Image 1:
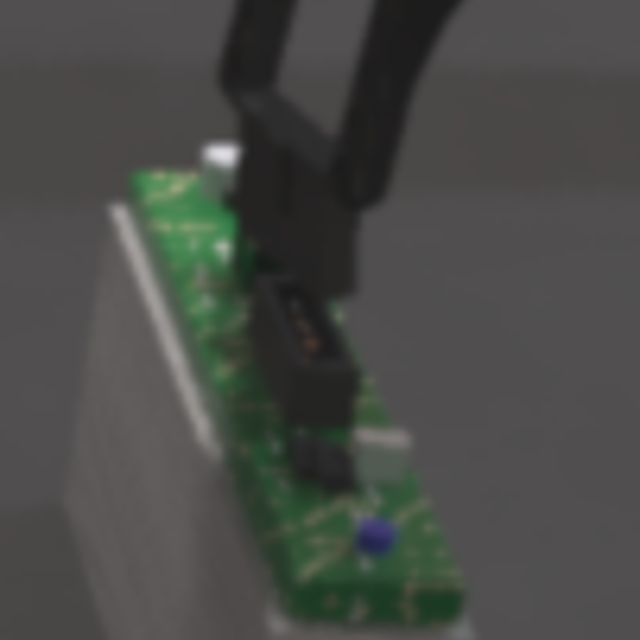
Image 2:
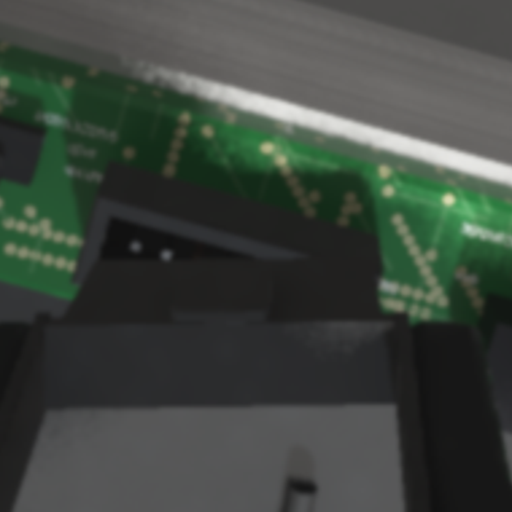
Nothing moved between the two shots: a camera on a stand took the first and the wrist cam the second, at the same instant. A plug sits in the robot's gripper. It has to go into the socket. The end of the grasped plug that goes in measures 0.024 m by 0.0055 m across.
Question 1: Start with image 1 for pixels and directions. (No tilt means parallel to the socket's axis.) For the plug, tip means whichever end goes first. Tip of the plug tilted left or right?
Right
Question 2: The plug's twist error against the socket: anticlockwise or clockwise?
The twist error is anticlockwise.
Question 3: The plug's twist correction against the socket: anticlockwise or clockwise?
The twist correction is clockwise.
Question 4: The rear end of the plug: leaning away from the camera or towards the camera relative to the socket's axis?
Towards
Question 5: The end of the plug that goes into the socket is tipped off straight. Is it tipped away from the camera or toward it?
away
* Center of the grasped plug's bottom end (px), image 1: (295, 261)
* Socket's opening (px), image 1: (307, 320)
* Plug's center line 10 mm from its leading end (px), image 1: (296, 192)
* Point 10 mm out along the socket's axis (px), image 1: (319, 250)
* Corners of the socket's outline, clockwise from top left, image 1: (269, 279), (310, 282), (347, 363), (304, 360)
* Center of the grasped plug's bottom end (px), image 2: (234, 289)
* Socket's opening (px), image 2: (227, 279)
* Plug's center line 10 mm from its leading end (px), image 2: (227, 326)
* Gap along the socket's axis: 8 mm
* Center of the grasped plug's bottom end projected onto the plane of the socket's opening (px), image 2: (237, 250)
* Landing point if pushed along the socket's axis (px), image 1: (285, 318)
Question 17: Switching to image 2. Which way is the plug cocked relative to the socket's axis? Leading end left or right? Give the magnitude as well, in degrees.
1° right
